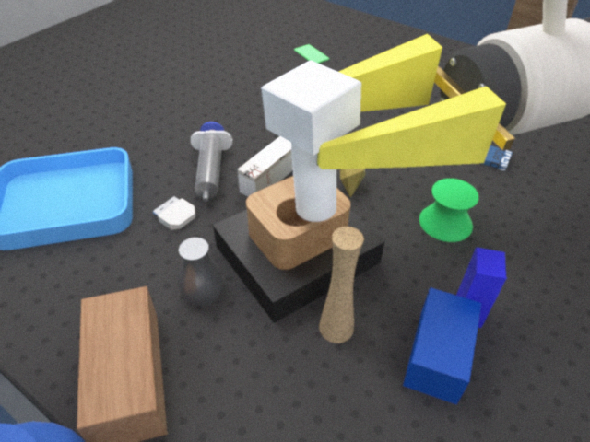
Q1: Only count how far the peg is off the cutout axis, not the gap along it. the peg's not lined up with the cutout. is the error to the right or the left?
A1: to the right

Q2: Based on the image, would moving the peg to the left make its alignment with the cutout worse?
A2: No

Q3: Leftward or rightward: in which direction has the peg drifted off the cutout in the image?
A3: Rightward

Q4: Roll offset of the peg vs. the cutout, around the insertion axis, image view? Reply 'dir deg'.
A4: ccw 10

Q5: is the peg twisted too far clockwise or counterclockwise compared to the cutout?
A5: counterclockwise

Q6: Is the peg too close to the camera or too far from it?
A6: Too close

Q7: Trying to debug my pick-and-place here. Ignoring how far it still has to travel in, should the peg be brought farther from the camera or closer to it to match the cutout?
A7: Farther

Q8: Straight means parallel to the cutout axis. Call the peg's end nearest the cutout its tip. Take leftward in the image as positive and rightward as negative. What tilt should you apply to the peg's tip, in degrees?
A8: 4°
